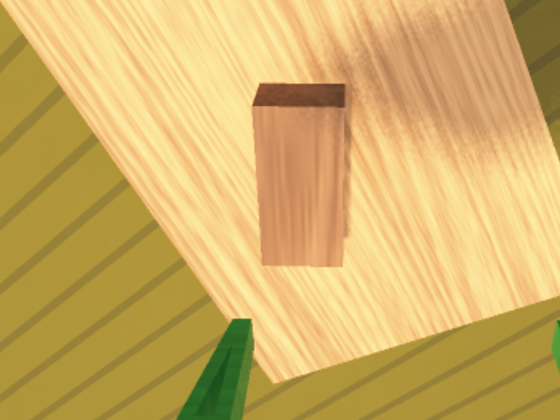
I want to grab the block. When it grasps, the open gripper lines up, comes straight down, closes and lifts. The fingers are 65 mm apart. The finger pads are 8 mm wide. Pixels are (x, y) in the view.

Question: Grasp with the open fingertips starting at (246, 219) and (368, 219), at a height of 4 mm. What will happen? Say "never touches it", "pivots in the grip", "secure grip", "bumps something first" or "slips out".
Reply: secure grip
